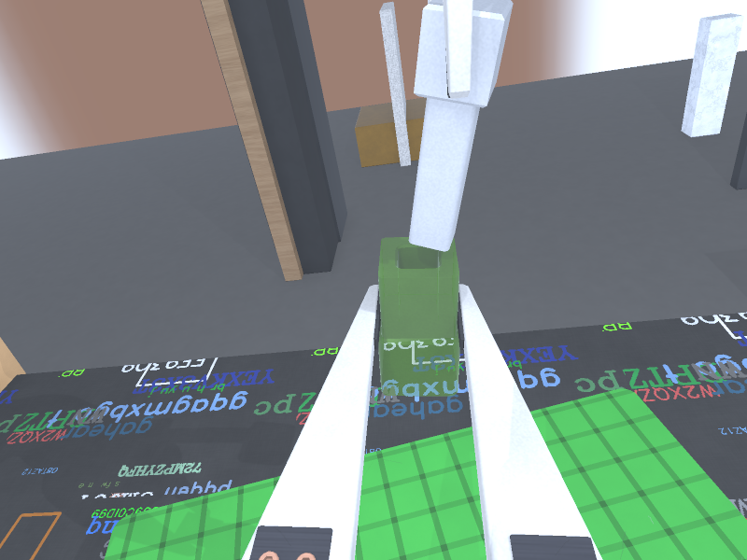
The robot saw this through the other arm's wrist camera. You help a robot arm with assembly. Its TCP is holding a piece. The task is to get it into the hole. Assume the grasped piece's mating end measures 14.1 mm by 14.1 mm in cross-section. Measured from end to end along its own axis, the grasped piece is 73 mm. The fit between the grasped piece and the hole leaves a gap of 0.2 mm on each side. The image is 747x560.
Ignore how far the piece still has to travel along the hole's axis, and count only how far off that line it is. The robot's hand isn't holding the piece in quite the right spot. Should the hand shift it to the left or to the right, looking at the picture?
It should shift it to the left.

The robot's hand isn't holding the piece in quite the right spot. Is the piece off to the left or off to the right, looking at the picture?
It's off to the right.

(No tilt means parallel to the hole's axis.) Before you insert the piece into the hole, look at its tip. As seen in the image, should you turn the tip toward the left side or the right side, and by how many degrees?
The right side, 7.0 degrees

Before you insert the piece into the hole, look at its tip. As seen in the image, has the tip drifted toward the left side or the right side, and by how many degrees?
The left side, 7.0 degrees

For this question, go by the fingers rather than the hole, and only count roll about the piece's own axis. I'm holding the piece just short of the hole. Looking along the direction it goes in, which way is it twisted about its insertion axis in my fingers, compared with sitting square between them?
Clockwise

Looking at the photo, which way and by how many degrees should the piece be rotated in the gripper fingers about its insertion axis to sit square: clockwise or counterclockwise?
counterclockwise, 17.1°

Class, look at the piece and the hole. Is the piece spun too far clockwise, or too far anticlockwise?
clockwise

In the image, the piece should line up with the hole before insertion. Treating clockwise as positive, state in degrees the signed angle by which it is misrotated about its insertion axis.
+14.5°

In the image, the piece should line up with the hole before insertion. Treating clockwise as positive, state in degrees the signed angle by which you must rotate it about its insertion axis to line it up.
-14.5°

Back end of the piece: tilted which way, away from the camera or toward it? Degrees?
Toward the camera, 5.7°

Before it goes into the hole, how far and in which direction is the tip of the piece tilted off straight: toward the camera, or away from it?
5.7° away from the camera
